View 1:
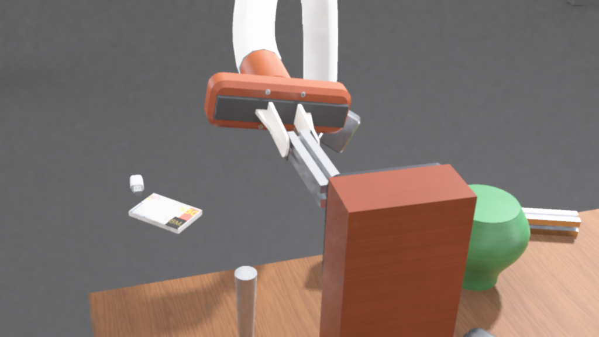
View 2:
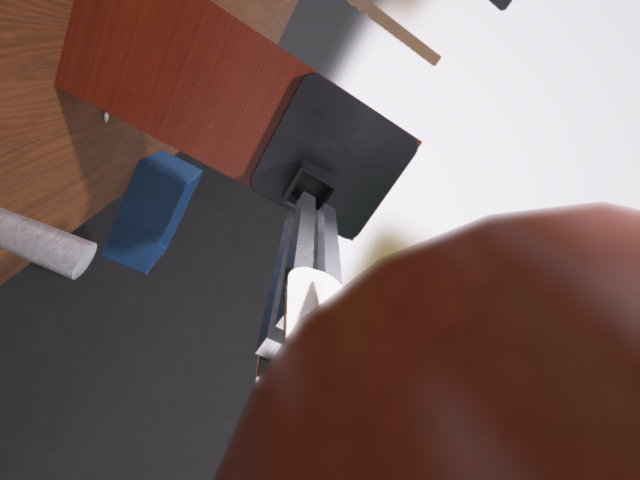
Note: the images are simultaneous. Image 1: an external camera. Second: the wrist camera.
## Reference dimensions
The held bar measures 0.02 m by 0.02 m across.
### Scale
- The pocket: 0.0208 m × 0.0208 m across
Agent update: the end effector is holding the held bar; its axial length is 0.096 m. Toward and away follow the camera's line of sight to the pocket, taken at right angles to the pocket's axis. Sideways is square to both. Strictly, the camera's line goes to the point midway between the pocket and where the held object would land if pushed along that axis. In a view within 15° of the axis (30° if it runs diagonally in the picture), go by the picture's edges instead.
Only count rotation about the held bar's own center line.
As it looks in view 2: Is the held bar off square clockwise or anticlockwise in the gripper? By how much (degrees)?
11° clockwise
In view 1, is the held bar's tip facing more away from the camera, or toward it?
Toward
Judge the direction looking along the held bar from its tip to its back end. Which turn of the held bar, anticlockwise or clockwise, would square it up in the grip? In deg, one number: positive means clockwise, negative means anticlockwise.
11
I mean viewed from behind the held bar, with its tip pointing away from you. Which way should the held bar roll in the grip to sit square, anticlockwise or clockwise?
Anticlockwise
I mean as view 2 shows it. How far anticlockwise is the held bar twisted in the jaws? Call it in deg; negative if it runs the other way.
-11
